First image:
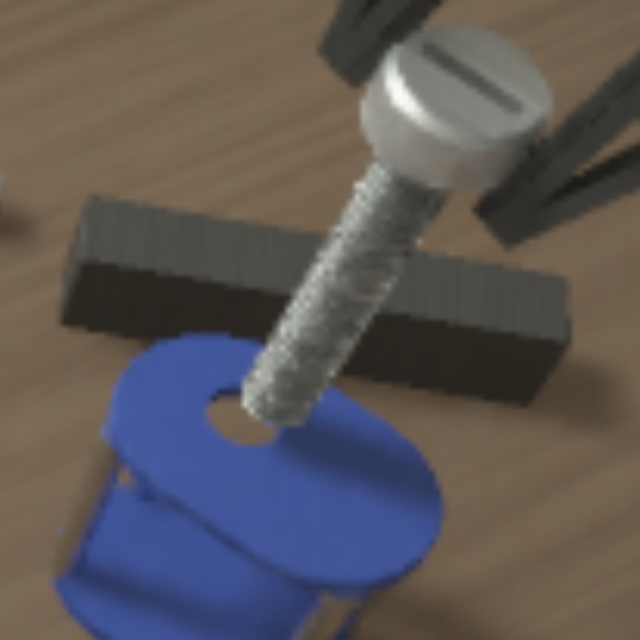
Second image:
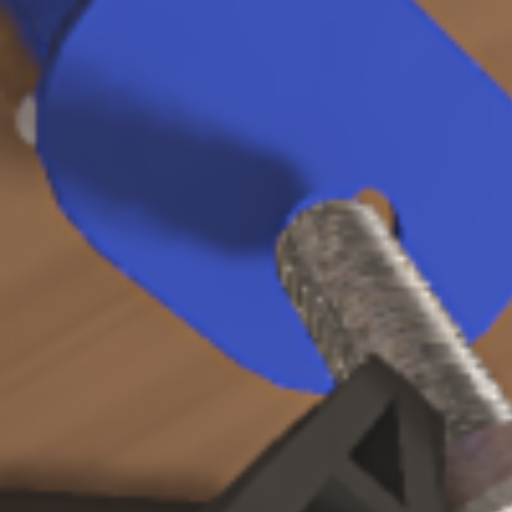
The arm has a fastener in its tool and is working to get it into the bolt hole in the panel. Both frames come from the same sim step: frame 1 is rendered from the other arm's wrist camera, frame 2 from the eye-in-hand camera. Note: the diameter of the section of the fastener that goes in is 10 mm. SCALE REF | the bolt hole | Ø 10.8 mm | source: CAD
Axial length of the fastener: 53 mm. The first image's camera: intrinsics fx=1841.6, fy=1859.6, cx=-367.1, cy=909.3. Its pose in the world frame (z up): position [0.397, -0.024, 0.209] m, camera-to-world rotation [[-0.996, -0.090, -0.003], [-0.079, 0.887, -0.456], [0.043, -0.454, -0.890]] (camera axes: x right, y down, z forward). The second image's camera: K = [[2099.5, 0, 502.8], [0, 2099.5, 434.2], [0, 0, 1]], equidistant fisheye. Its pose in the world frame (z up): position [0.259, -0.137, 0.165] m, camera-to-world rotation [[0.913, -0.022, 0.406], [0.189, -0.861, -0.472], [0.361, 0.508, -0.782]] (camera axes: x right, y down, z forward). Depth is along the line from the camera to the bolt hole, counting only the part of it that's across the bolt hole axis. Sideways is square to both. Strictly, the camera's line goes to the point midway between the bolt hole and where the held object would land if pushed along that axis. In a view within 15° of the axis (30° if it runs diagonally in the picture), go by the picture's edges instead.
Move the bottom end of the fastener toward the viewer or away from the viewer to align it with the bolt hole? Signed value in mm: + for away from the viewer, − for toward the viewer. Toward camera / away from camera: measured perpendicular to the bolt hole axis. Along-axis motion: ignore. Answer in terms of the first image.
0.3

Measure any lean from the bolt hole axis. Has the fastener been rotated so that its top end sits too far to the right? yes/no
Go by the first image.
yes

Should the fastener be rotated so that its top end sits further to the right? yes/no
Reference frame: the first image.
no

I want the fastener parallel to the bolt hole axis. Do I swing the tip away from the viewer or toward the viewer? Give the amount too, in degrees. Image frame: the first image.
Toward, 1 degree

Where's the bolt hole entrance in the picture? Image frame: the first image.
(244, 415)

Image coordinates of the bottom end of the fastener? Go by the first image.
(275, 400)

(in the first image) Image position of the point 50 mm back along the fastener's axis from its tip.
(458, 102)

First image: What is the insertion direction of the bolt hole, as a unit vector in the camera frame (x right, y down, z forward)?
[-0.04, 0.45, 0.89]

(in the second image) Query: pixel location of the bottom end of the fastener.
(332, 252)

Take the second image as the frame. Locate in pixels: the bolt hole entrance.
(340, 242)

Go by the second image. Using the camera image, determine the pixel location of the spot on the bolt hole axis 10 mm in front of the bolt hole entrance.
(377, 297)

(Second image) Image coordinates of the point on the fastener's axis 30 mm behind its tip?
(441, 427)

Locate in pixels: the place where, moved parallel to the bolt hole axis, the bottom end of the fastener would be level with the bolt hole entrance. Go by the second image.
(315, 226)

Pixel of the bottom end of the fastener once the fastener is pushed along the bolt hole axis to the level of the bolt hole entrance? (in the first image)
(263, 425)

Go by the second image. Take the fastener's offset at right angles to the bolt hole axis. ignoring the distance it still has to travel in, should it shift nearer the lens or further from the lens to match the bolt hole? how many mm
further from the lens, 2.7 mm

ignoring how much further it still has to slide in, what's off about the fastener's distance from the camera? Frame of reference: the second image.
it's too close
